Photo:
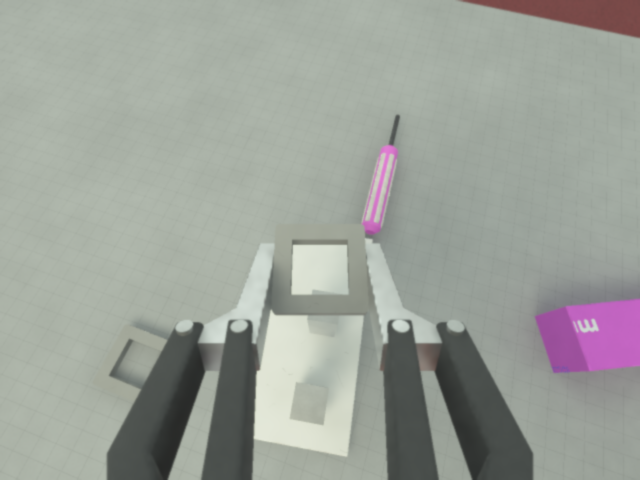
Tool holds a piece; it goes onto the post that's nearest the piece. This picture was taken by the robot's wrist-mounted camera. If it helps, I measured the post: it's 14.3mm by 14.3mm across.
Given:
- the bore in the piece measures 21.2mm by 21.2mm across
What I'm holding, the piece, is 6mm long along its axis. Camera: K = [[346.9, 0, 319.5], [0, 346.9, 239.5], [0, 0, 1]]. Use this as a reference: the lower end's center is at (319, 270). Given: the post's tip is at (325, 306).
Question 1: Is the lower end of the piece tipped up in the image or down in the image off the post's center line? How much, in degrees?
0°
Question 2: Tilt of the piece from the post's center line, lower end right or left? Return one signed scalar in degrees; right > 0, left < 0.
0
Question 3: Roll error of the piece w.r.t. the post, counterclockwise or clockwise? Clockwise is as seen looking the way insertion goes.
counterclockwise
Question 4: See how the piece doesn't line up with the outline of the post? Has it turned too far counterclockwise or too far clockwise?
counterclockwise
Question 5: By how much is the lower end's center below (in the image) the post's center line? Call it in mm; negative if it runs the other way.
-7
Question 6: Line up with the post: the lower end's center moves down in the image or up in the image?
down
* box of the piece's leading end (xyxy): [272, 229, 367, 315]
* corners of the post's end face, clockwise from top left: (312, 289), (342, 294), (338, 324), (307, 319)
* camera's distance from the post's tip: 16.3 cm
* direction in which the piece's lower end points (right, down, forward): [0.00, 0.38, 0.93]
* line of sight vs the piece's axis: 17°
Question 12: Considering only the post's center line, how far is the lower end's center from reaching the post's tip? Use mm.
Unclear from nearly end-on: probably 19 to 36 mm. A side view would help.
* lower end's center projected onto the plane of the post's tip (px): (319, 291)
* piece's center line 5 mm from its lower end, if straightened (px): (319, 266)
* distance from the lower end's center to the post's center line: 7 mm
